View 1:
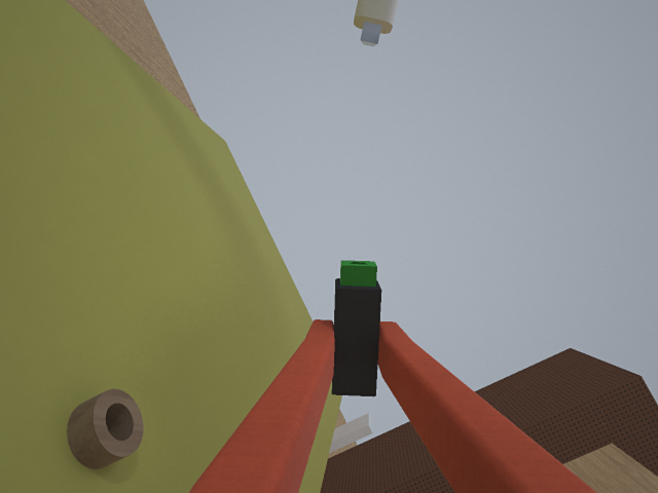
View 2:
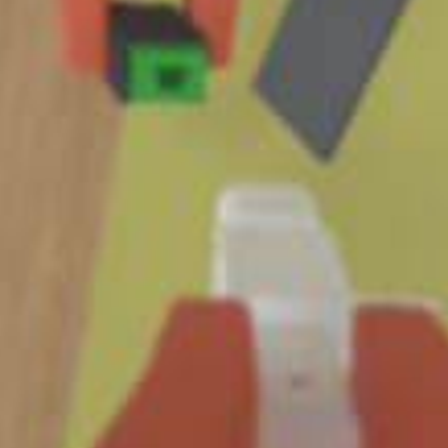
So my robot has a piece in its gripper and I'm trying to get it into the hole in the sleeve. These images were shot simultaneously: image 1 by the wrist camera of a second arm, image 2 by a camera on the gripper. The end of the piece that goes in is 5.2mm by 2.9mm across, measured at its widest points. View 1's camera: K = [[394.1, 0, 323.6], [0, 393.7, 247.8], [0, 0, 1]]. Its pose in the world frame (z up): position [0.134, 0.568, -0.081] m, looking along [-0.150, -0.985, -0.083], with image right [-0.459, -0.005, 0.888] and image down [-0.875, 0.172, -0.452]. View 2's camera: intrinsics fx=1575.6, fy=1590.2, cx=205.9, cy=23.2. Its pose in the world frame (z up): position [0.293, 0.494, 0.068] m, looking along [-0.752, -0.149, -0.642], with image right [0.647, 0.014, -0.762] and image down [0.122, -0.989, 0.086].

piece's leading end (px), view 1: (368, 44)
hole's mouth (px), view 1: (358, 263)
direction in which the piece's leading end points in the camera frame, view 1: [-0.21, 0.96, 0.17]
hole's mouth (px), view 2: (171, 77)
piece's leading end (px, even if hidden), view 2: (264, 212)
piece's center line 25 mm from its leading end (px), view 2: (276, 280)
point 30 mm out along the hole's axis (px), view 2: (209, 122)
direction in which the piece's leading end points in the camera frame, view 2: [-0.01, -0.15, 0.99]
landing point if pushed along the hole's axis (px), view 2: (168, 95)
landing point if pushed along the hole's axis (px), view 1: (359, 261)
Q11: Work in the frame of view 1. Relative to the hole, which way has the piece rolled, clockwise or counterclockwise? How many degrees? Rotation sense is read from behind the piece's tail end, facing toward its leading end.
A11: 0 degrees
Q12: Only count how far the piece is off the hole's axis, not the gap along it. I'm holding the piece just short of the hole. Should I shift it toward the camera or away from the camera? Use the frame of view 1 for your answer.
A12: I should shift it toward the camera.
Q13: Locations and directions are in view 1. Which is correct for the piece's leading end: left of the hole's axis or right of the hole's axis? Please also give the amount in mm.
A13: 0.2 mm right
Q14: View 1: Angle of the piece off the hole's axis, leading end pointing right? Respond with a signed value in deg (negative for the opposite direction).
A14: -11
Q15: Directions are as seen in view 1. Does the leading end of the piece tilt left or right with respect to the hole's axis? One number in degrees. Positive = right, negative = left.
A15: -11
